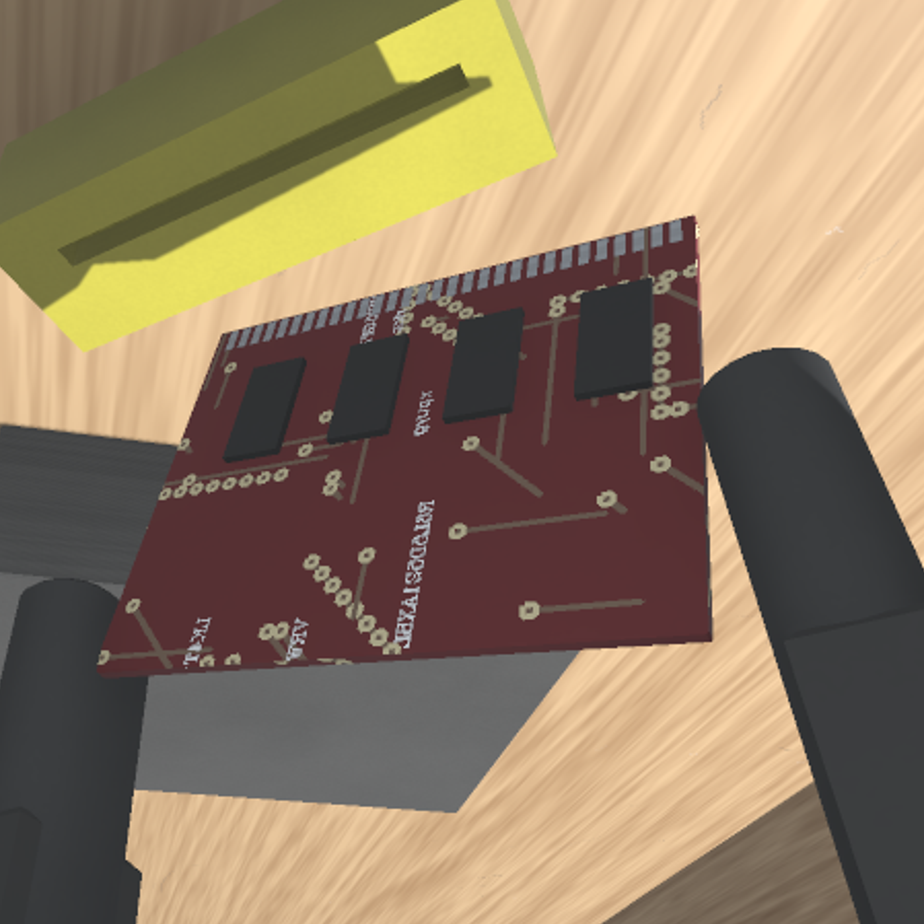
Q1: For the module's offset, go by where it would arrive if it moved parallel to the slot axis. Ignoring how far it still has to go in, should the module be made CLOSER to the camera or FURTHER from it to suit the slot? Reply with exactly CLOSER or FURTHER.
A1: FURTHER
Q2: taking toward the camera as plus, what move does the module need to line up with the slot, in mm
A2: -0.7 mm
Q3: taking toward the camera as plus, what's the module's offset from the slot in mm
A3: +0.7 mm
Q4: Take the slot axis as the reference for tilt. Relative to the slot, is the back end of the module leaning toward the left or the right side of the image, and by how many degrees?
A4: Toward the left side, 12 degrees
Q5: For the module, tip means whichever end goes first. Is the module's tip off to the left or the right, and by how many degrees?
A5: The right, 12°
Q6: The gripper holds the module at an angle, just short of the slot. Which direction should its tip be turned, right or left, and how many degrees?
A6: Left, 12 degrees
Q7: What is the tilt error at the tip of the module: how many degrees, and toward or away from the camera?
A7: 2° toward the camera
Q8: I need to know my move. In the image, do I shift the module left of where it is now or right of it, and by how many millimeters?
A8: Left of it, 24.0 mm
